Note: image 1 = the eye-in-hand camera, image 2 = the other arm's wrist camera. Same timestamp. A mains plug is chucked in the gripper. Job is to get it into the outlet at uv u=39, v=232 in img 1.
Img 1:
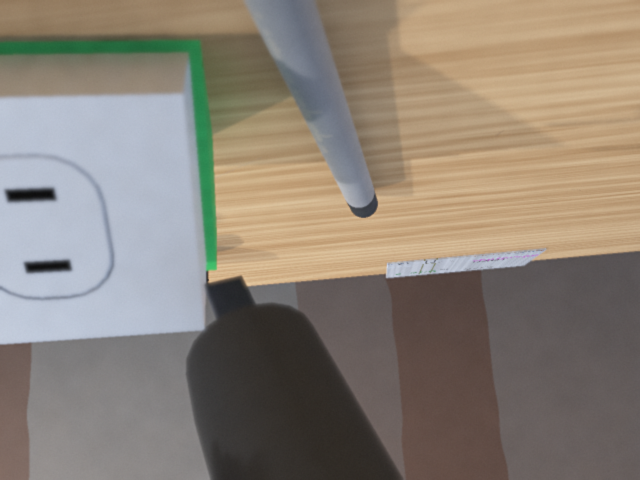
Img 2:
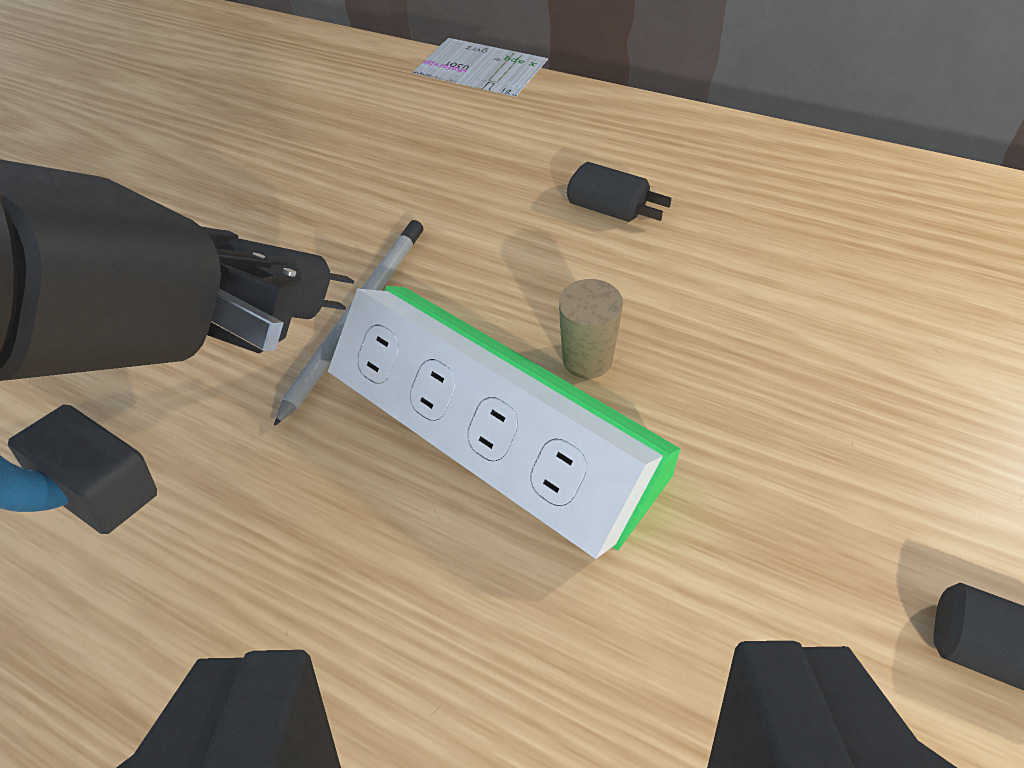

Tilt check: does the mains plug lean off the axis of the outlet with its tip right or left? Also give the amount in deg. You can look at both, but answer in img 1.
left, 13 degrees
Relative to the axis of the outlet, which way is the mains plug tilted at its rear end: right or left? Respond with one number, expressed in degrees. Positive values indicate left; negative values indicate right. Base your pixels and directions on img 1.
-13
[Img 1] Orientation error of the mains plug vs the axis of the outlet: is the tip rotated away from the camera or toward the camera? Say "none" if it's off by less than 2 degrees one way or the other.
away
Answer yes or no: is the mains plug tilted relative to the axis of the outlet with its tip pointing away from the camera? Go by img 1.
yes
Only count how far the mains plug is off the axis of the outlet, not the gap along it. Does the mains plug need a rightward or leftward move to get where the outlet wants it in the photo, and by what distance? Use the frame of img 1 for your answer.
Leftward, 31 mm
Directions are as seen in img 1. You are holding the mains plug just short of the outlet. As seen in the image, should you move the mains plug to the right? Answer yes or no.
No
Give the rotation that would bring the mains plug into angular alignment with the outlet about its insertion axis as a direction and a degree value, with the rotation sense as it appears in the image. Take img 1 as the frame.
clockwise 3 deg
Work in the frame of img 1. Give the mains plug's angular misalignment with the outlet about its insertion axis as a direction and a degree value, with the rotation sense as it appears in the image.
anticlockwise 3 deg
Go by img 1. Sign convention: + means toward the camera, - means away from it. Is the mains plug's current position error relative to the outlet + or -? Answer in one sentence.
The error is -.
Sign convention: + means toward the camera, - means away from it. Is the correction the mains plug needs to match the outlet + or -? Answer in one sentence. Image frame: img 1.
The correction is +.
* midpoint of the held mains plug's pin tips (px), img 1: [226, 312]
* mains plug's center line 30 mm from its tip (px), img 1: [281, 442]
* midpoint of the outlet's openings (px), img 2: [377, 354]
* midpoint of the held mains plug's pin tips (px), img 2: [346, 293]
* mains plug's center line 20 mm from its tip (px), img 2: [308, 286]
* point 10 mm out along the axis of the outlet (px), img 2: [362, 354]
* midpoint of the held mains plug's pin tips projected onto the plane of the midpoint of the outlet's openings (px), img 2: [348, 293]
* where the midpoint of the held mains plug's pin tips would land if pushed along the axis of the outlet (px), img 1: [226, 309]
